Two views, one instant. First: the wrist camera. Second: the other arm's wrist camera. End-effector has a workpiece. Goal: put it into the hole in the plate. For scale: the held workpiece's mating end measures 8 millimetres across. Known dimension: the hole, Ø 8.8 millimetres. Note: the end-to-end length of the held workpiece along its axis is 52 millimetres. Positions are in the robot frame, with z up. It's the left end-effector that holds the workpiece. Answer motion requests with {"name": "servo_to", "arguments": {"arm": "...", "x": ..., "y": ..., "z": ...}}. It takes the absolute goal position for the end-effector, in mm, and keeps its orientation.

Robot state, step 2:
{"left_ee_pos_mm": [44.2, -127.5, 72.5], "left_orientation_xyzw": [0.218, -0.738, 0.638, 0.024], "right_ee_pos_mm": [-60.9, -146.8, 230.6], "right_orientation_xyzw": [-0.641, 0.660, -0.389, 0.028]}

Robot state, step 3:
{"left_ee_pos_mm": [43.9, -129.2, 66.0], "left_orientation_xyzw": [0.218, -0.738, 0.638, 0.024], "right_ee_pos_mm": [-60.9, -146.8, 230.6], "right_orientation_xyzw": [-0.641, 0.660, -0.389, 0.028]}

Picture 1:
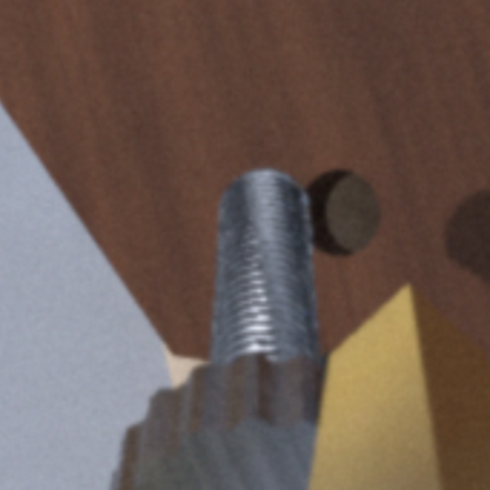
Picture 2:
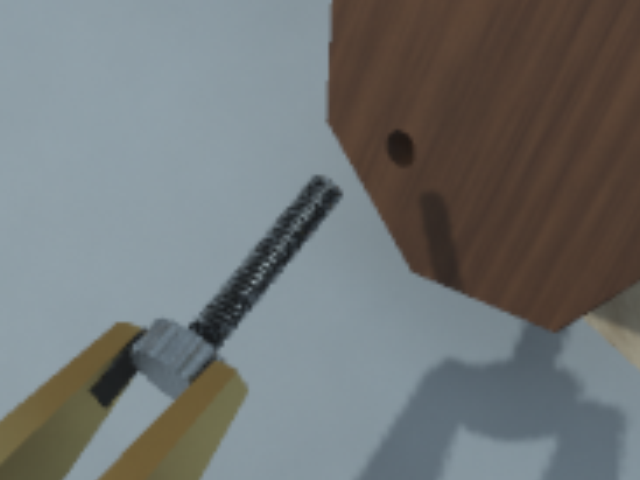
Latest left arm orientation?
[0.218, -0.738, 0.638, 0.024]
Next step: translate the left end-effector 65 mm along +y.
{"name": "servo_to", "arguments": {"arm": "left", "x": 43.9, "y": -64.2, "z": 66.0}}
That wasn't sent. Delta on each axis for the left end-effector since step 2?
[-0.3, -1.7, -6.5]
